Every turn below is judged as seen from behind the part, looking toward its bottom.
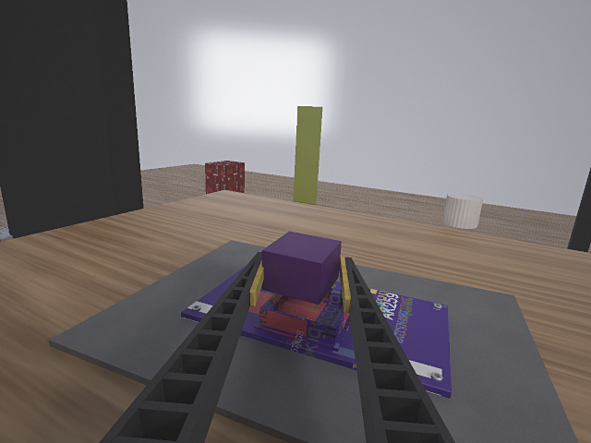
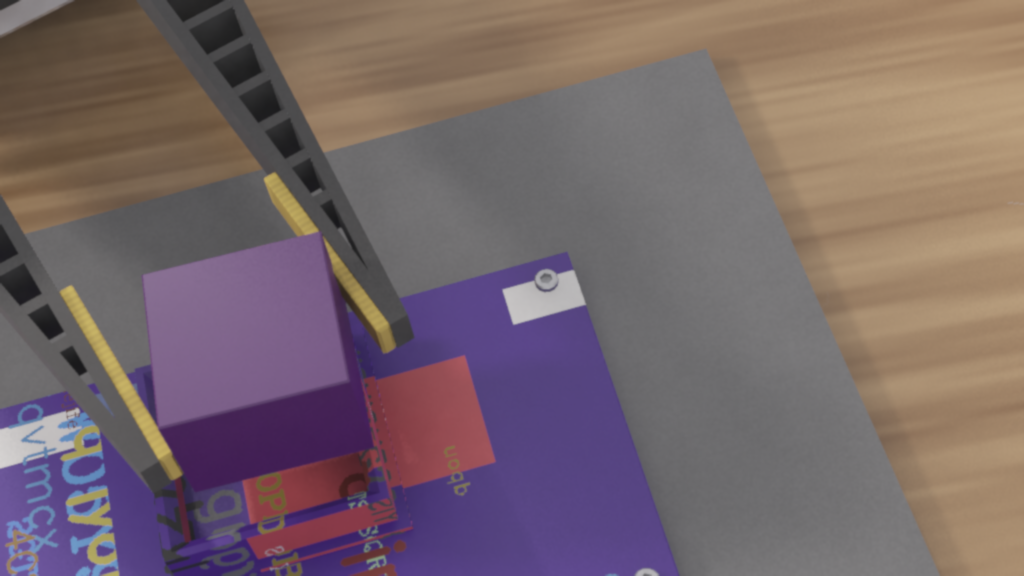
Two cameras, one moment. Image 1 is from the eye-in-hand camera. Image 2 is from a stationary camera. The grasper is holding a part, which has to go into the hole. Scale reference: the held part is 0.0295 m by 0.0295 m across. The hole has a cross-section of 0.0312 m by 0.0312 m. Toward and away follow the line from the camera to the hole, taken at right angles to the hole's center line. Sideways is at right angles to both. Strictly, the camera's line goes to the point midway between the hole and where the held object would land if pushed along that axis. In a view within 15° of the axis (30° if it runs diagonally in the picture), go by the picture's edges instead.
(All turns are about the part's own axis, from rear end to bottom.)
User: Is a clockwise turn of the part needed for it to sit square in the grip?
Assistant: No
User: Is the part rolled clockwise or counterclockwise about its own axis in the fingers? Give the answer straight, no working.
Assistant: Clockwise
